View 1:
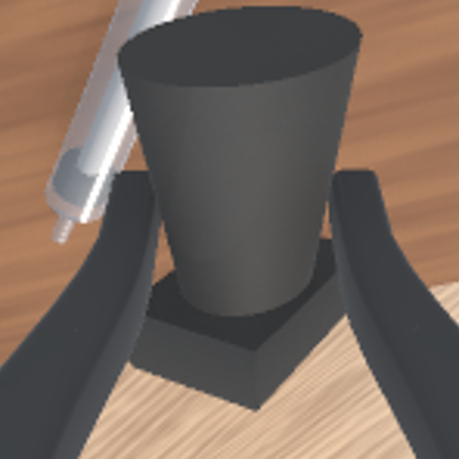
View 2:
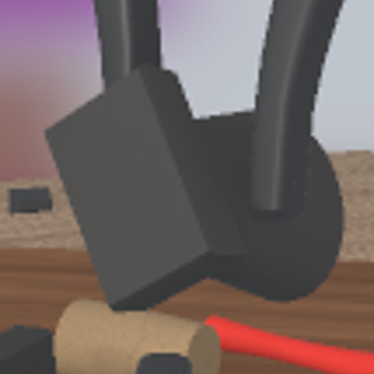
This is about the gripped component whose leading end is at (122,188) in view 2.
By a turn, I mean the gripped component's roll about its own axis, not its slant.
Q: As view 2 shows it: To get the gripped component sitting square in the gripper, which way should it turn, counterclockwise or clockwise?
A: Clockwise

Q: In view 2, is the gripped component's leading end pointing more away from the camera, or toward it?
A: Toward

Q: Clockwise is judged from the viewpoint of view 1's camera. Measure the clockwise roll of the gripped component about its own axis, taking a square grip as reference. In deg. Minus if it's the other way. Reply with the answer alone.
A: 31.1
